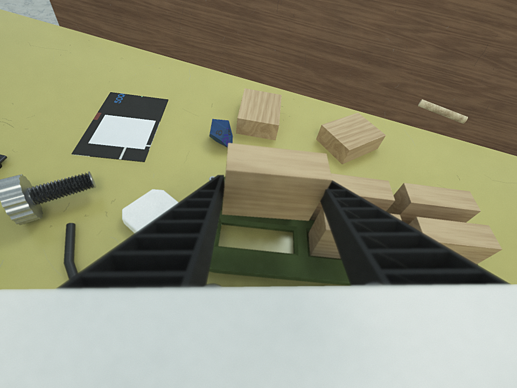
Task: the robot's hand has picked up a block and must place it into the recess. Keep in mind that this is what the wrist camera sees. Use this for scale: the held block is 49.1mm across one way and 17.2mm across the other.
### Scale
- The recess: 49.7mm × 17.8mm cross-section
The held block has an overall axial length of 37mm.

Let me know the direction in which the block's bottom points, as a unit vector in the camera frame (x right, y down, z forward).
[-0.16, 0.59, 0.79]
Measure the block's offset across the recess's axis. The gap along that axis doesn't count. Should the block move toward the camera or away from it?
toward
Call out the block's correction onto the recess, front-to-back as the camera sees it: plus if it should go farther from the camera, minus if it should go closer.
-2.4 mm
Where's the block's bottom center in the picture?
(265, 204)
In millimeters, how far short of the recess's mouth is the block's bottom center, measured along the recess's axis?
32.0 mm
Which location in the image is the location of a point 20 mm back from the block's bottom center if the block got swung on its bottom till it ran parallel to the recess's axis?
(271, 182)
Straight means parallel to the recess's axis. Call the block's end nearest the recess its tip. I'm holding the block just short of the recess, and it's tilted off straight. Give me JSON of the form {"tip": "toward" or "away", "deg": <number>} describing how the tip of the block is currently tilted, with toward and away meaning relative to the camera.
{"tip": "away", "deg": 2}
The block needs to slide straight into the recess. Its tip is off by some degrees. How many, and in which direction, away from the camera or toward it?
2 degrees, away from the camera.
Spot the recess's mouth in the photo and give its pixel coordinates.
(257, 236)
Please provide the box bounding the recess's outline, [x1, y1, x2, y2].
[218, 220, 295, 252]
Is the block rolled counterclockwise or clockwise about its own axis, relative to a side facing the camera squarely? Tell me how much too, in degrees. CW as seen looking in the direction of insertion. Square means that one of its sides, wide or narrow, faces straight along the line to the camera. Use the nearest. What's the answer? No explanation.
16 degrees counterclockwise
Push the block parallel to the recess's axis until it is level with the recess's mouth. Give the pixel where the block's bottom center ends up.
(258, 233)
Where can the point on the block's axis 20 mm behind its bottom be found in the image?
(272, 183)
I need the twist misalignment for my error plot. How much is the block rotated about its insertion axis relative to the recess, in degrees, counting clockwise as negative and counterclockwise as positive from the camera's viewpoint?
4°
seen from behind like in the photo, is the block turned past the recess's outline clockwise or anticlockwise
anticlockwise
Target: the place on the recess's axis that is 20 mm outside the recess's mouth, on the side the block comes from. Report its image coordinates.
(262, 219)
